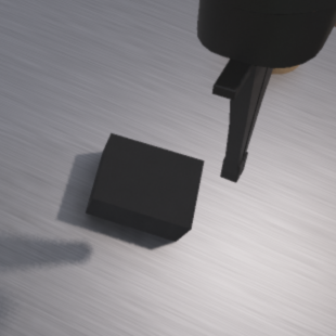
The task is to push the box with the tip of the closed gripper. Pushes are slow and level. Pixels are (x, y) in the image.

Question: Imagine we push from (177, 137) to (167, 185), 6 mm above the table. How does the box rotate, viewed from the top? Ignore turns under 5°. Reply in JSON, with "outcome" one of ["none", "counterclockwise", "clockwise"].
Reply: {"outcome": "clockwise"}
